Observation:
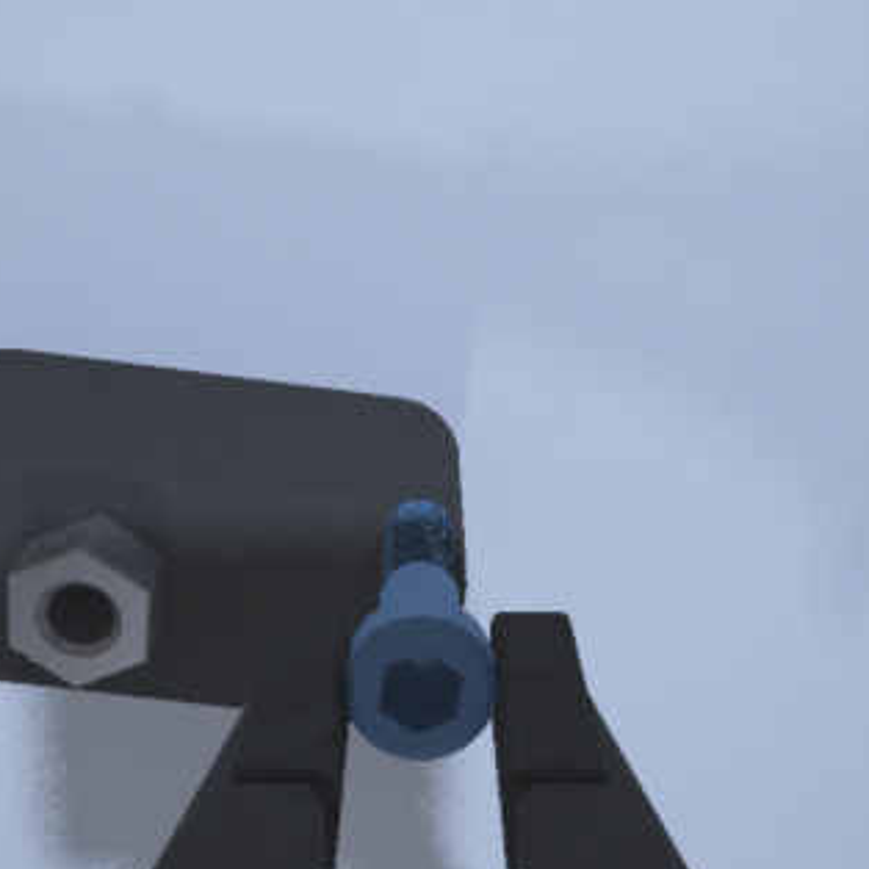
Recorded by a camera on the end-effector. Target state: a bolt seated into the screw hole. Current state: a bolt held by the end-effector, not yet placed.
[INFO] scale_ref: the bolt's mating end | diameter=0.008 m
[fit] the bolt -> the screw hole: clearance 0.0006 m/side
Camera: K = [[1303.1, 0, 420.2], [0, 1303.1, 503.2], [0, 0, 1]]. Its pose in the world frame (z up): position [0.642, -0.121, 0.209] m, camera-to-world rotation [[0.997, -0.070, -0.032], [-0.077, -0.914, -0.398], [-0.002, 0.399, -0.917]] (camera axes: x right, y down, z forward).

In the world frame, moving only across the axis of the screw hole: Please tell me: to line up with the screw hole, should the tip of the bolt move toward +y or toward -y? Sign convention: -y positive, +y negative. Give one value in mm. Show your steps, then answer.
Move to the right ≈ -38.0 mm, along [0.93, -0.37, 0.00]
Move further from the camera ≈ 30.3 mm, along [-0.37, -0.93, 0.00]
y: -38.0 × -0.37 + 30.3 × -0.93 = -14.1 mm
Answer: 14.1
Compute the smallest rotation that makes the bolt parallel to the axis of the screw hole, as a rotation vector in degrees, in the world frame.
[11, -1, 0]
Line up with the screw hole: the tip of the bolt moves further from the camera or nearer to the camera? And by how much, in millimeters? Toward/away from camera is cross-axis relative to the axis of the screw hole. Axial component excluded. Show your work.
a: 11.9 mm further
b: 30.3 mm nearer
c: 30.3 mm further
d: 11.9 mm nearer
Tip at (419, 531), screw hole at (78, 619)
Gap along the axis ≈ 10.2 mm
Pushed straight in, it lands at (419, 497)
Its miss has a component of 207.9 px nearer to the camera
Scale that way ≈ 6.87 px/mm
Offset = 207.9 / 6.87 = 30.3 mm
Answer: c
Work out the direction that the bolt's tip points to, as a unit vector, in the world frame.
[-0.02, -0.19, -0.98]
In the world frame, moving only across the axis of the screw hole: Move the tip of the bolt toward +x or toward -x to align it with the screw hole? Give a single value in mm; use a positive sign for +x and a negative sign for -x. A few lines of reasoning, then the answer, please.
Move to the right ≈ -38.0 mm, along [0.93, -0.37, 0.00]
Move further from the camera ≈ 30.3 mm, along [-0.37, -0.93, 0.00]
x: -38.0 × 0.93 + 30.3 × -0.37 = -46.6 mm
Answer: -46.6
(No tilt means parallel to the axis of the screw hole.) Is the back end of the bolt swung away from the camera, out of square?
No
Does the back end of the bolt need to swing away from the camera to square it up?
Yes
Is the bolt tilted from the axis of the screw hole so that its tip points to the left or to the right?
Right
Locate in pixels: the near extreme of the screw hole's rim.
(85, 590)
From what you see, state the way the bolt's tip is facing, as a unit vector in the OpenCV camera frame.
[0.00, -0.22, 0.98]
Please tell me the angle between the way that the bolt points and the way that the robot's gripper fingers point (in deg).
9
